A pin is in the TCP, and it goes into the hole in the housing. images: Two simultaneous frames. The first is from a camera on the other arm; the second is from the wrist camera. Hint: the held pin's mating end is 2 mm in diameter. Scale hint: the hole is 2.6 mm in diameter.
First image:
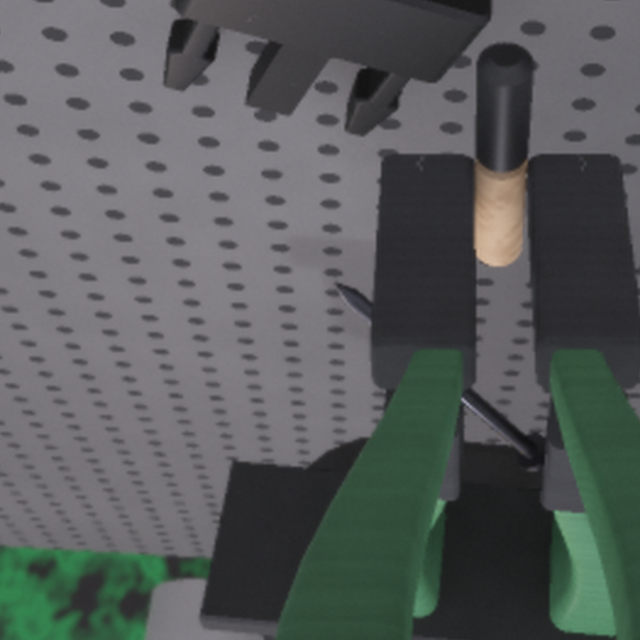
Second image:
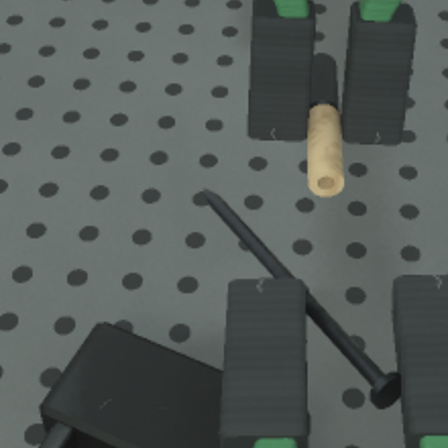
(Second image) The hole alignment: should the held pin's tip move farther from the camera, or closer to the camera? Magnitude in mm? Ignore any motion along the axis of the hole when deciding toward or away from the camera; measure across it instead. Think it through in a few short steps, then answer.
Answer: The second image: tip at [203, 188], hole at [326, 183]
The first image: tip at [335, 283], hole at [497, 244]
Let g be the gap along the axis, d the offset away from the second image's camera, and s the offset to the right in the second image
s ≈ -17.7 mm
In the second image it looks 0.1 mm out along the axis: 0.66 g + 0.75 d + 0.07 s = 0.1
In the first image it looks 5.1 mm out along the axis: 0.53 g - 0.85 d - 0.04 s = 5.1
Solving: g = 4.6 mm, d = -2.3 mm
Answer: Farther, 2.3 mm
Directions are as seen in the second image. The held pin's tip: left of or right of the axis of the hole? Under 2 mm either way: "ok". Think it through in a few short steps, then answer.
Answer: Tip at [203, 188], hole at [326, 183]
Gap along the axis ≈ 4.6 mm
Pushed straight in, it lands at [205, 167]
Its miss has a component of 120.9 px left
Scale that way ≈ 6.84 px/mm
Offset = 120.9 / 6.84 = 17.7 mm
Answer: Left
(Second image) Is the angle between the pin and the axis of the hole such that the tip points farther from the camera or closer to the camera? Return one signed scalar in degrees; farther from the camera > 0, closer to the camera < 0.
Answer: 4
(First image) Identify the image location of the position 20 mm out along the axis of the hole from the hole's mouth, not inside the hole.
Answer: [493, 336]
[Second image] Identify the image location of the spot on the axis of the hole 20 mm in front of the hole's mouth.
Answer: [330, 284]
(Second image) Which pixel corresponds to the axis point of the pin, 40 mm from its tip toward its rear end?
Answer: [374, 375]
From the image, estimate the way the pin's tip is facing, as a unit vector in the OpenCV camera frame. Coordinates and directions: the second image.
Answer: [-0.54, -0.45, 0.71]
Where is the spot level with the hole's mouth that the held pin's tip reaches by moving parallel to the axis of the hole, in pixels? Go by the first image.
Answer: [332, 260]
